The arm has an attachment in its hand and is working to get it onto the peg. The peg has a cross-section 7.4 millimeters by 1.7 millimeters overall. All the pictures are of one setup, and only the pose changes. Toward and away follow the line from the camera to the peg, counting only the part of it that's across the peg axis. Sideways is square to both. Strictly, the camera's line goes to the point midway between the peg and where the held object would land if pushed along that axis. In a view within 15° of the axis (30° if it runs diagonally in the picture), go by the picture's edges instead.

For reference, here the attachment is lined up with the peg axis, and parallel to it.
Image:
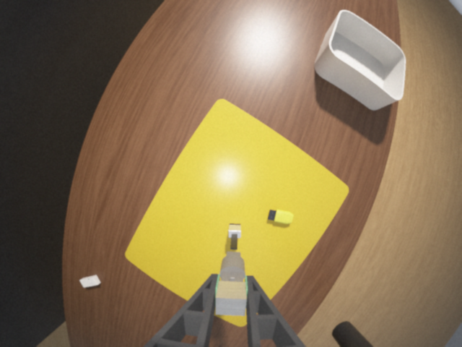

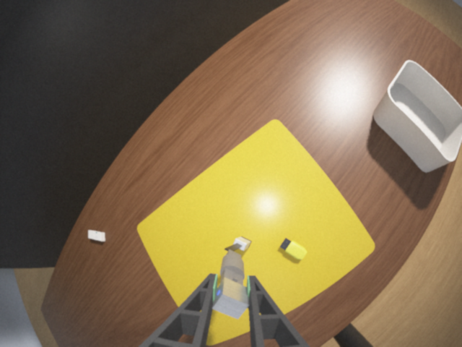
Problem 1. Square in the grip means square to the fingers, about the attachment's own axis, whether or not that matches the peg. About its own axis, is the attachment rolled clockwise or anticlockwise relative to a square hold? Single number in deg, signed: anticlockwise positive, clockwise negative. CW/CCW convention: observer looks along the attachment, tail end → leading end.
-26

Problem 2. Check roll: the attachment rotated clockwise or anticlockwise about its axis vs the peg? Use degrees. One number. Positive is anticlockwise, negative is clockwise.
-6

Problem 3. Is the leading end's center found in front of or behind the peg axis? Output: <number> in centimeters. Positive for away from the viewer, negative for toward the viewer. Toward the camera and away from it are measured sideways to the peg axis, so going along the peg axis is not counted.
-0.4

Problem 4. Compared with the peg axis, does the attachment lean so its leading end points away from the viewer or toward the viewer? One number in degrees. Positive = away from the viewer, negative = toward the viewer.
5

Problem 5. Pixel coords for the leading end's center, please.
(233, 255)

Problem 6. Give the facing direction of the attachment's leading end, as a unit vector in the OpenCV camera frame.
[0.02, -0.03, 1.00]

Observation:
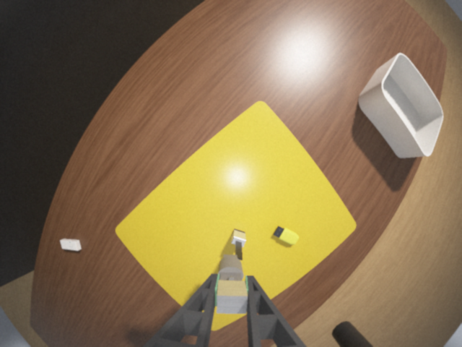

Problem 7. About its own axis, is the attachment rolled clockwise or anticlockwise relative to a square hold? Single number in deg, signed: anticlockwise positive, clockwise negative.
0

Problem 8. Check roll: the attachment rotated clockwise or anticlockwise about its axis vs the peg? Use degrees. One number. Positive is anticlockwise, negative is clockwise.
16

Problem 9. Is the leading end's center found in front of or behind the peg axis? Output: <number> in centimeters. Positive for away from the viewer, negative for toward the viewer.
-0.3

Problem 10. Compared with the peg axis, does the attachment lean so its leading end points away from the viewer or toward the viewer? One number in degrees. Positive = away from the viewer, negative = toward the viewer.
4

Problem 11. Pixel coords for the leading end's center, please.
(230, 258)

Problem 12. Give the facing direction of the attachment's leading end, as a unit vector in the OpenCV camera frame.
[-0.03, 0.04, 1.00]

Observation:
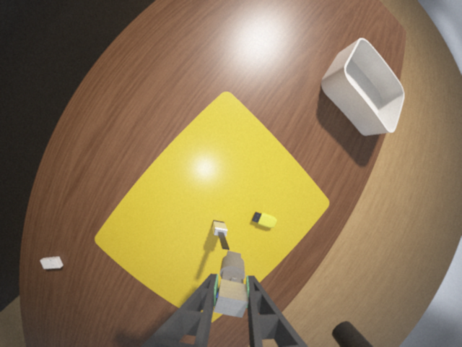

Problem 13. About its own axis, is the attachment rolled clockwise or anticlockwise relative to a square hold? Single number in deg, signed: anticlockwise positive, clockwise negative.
-12

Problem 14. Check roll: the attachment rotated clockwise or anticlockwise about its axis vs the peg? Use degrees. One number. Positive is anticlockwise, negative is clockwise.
-2

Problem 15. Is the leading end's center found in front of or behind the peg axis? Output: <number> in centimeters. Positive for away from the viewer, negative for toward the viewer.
0.3

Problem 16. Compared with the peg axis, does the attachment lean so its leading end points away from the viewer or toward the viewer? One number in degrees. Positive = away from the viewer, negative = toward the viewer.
6

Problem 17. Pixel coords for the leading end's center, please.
(233, 255)

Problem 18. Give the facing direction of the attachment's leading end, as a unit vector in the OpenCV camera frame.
[0.02, -0.03, 1.00]

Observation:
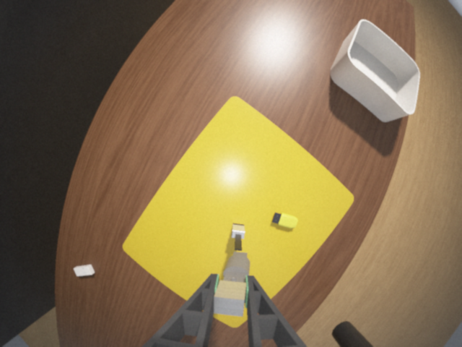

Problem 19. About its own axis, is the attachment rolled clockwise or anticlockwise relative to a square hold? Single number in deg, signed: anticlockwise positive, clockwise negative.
0

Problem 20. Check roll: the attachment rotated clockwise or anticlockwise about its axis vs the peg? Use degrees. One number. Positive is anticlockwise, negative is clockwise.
5

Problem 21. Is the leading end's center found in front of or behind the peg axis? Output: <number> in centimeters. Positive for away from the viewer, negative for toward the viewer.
0.1

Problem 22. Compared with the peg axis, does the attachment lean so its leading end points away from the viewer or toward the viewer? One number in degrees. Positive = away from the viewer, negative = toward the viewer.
1

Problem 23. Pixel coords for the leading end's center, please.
(240, 255)

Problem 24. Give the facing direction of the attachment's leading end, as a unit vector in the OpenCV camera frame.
[0.12, -0.02, 0.99]

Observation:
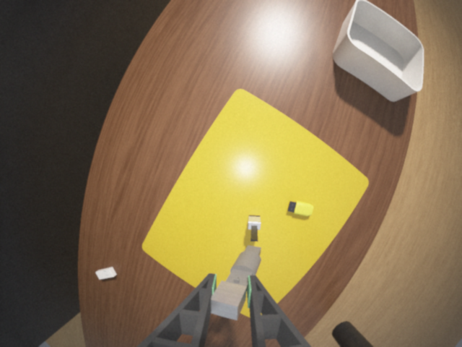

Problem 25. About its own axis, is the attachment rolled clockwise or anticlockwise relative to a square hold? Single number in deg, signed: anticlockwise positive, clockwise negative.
1

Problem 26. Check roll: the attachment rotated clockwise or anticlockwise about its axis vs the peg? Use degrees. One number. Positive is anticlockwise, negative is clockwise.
0

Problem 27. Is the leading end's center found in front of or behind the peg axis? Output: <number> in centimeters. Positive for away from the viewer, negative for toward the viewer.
0.2

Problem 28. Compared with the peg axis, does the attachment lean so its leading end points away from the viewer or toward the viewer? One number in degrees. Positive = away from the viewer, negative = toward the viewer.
-6

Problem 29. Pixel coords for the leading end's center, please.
(254, 249)

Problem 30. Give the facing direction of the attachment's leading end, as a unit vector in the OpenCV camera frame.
[0.32, -0.16, 0.93]

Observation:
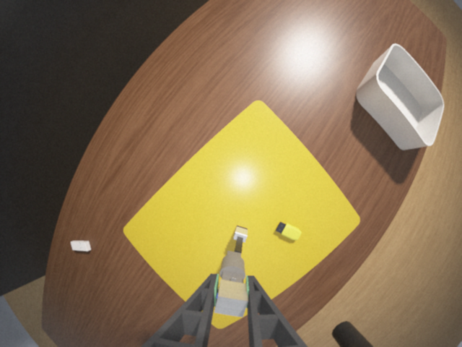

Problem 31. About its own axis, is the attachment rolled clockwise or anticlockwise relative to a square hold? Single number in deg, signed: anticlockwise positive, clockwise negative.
-9

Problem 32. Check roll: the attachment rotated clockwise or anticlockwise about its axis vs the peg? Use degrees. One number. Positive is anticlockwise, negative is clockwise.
5

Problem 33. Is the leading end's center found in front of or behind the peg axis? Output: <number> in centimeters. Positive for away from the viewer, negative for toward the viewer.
-0.1

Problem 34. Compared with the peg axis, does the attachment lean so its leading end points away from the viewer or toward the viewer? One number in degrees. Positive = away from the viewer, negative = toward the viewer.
-1

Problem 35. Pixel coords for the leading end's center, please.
(233, 255)

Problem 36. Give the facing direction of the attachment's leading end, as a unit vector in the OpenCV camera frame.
[0.02, -0.03, 1.00]

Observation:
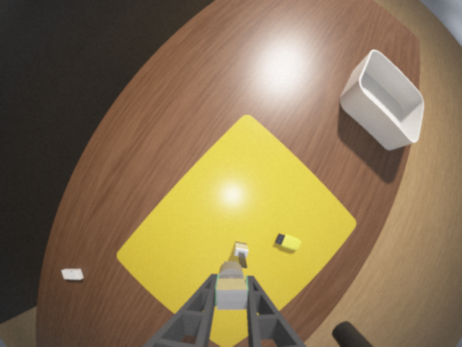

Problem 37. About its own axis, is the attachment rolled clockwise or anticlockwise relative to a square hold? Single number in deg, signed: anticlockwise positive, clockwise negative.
3

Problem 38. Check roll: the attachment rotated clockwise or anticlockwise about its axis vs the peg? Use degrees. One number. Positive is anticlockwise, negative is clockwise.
13

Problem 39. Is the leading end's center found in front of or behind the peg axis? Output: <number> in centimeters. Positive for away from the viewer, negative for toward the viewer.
-0.4

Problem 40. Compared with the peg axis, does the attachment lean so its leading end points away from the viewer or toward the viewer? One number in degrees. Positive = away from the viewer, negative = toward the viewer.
5

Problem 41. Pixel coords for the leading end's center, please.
(230, 264)

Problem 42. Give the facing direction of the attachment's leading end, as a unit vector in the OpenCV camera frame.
[-0.02, 0.17, 0.99]
